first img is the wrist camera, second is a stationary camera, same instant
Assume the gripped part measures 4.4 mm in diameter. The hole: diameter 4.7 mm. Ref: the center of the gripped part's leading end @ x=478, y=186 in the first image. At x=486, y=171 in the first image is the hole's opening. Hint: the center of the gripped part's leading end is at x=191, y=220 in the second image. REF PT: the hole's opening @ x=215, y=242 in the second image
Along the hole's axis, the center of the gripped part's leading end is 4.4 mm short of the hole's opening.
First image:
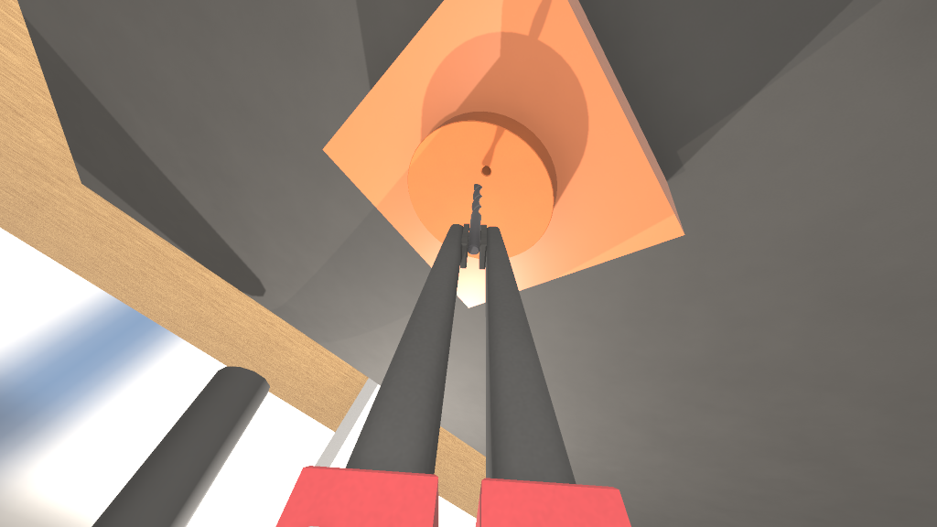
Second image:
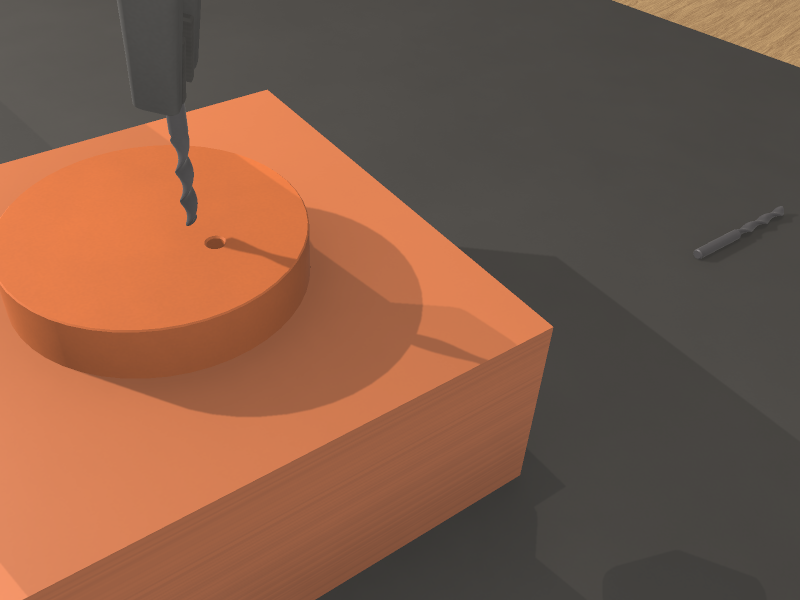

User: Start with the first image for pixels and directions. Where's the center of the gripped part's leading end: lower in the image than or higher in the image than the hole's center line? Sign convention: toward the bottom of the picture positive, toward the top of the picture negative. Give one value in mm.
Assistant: 6.5

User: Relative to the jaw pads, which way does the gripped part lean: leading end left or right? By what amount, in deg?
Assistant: 0 degrees

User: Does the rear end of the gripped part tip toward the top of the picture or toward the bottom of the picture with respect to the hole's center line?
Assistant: Up

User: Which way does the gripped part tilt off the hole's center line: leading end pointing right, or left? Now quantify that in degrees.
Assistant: Left, 15 degrees

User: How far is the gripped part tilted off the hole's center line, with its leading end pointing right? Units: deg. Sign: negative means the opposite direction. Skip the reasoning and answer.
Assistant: -15
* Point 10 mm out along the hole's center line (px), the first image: x=480, y=179
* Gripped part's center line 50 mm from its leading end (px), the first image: x=474, y=237
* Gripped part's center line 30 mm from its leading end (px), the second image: x=179, y=139
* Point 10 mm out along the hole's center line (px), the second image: x=211, y=210
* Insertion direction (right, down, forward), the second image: [-0.05, 0.75, 0.66]
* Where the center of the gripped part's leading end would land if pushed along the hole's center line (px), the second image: x=193, y=233
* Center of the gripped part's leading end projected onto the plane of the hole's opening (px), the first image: x=480, y=182

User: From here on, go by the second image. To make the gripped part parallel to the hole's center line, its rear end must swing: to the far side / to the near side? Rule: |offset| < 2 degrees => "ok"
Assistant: Far side

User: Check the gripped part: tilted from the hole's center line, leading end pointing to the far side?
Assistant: Yes
